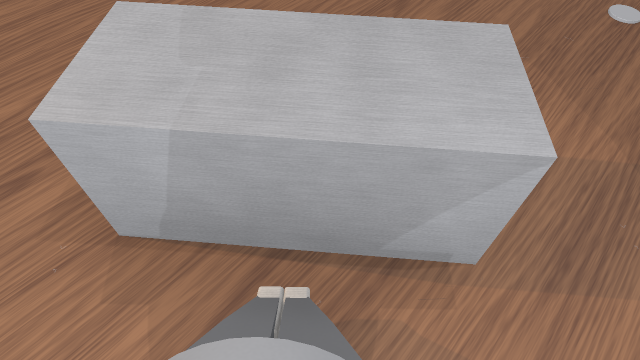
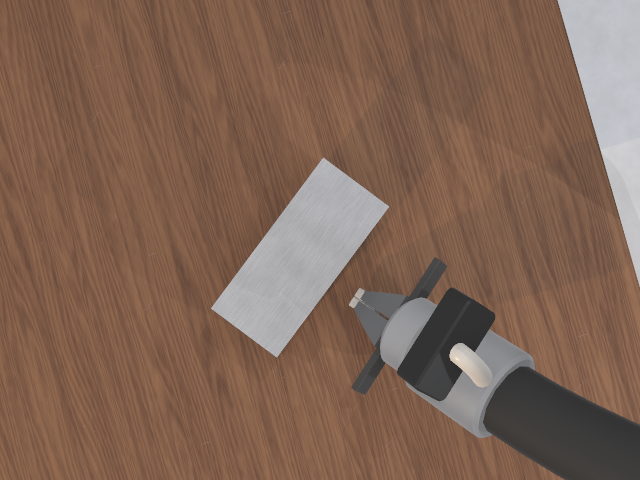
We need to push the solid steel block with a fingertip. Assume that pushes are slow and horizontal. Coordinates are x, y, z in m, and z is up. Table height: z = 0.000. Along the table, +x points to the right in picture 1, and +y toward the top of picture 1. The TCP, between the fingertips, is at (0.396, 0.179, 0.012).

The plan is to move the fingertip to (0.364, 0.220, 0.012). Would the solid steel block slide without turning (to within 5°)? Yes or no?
No
